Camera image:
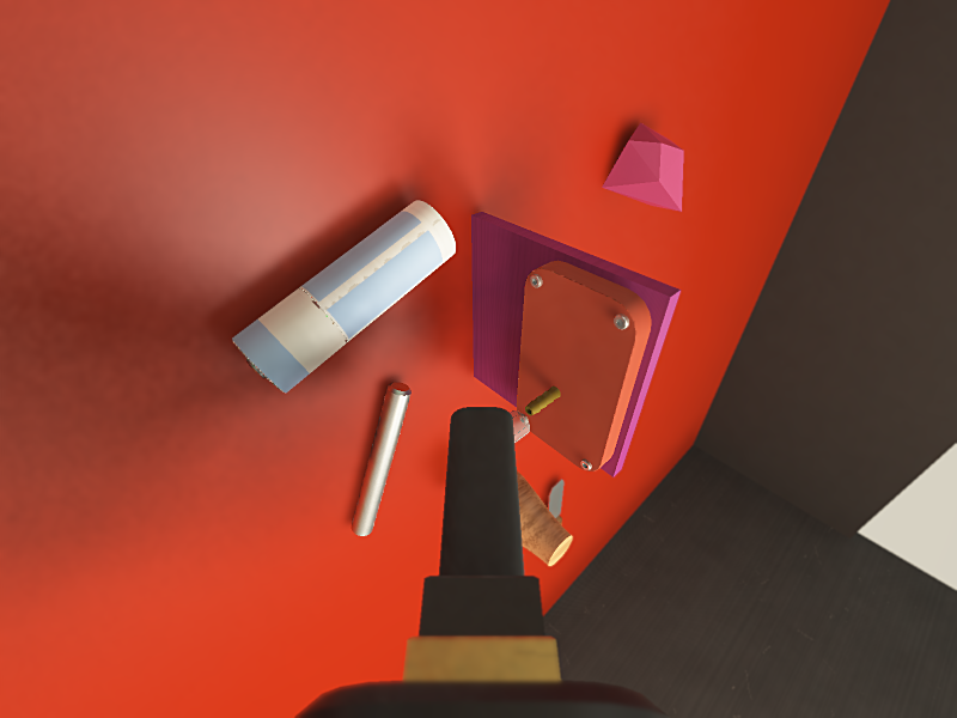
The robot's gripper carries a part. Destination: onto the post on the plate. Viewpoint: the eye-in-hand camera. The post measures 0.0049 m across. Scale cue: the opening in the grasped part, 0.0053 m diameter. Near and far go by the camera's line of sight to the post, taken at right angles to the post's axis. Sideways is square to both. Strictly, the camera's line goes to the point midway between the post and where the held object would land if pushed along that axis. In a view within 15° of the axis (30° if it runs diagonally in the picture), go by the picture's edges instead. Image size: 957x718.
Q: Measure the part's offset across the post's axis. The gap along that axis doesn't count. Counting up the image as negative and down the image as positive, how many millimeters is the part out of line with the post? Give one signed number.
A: +1.3 mm

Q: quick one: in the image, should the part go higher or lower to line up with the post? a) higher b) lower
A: a

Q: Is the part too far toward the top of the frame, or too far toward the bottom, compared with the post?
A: Too far toward the bottom
